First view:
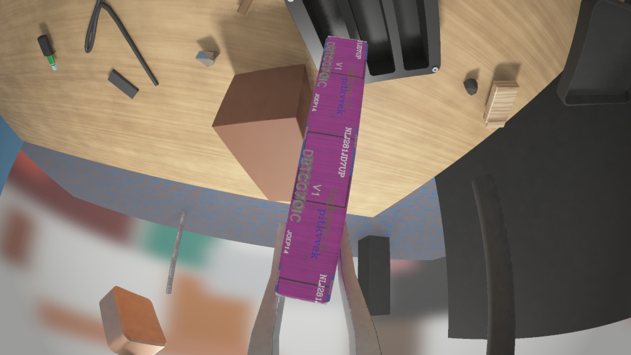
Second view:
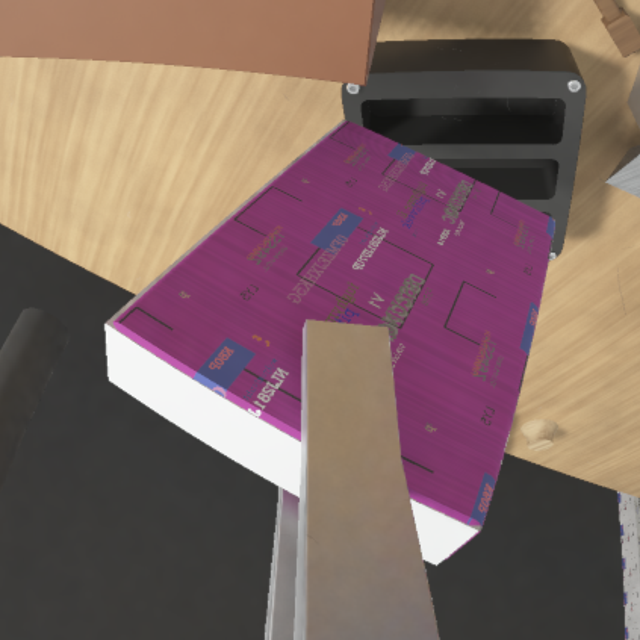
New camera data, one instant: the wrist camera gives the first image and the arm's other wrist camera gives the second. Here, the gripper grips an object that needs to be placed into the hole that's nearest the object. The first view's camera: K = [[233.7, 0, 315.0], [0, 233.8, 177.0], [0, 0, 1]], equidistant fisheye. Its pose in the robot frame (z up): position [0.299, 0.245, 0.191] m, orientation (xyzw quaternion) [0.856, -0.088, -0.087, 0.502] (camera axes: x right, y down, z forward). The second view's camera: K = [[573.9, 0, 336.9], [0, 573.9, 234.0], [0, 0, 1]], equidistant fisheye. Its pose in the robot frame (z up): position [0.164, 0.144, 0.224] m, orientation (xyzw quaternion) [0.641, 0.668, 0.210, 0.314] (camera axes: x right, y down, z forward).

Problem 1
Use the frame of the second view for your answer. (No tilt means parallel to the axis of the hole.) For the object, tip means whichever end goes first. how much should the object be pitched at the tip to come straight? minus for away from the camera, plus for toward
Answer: +13.0°
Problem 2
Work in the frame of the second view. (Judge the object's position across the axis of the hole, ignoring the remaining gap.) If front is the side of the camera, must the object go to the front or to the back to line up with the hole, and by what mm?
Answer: To the front, 1.9 mm.
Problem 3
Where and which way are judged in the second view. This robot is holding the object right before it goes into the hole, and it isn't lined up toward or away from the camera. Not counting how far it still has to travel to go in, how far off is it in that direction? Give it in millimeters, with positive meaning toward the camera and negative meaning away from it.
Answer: -1.9 mm
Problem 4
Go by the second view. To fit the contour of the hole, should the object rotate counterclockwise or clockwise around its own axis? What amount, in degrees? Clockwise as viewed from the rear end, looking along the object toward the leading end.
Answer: 20.6° counterclockwise
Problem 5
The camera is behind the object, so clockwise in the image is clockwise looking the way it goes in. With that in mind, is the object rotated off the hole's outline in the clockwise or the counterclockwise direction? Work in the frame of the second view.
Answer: It's rotated off in the clockwise direction.
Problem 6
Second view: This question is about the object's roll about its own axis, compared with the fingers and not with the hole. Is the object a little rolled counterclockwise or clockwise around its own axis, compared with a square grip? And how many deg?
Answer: 2.8° counterclockwise
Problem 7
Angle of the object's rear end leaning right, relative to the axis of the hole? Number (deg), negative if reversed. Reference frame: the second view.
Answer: -13.7
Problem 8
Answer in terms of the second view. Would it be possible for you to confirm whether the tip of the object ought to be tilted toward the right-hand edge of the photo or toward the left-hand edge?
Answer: It ought to be tilted toward the left-hand edge.
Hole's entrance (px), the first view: x=335, y=40
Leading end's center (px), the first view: x=342, y=81
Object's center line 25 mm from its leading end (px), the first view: x=336, y=116
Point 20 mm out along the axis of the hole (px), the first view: x=335, y=53
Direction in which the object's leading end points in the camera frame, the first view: [0.18, -0.96, 0.19]
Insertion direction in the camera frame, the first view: [0.06, -0.87, 0.48]
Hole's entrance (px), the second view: x=463, y=121
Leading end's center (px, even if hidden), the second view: x=440, y=191
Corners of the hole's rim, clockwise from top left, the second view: x=359, y=100, x=566, y=98, x=561, y=144, x=365, y=145
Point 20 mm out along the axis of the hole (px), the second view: x=465, y=150
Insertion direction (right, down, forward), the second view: [0.15, -0.68, 0.71]
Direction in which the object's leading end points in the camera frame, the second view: [0.40, -0.49, 0.78]
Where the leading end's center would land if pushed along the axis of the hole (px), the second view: x=441, y=125
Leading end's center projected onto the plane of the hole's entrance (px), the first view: x=341, y=49
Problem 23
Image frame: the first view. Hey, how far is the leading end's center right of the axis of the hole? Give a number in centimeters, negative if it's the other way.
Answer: 0.42
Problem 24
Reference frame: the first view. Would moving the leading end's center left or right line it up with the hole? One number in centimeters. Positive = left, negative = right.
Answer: 0.42
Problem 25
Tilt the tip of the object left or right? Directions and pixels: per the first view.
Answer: Left
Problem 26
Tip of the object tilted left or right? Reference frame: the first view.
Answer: Right
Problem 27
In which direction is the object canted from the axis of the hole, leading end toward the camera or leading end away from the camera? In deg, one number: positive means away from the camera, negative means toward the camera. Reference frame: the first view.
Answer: -16.9
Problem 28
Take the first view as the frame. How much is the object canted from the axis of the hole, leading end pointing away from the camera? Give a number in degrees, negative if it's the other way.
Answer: -16.9
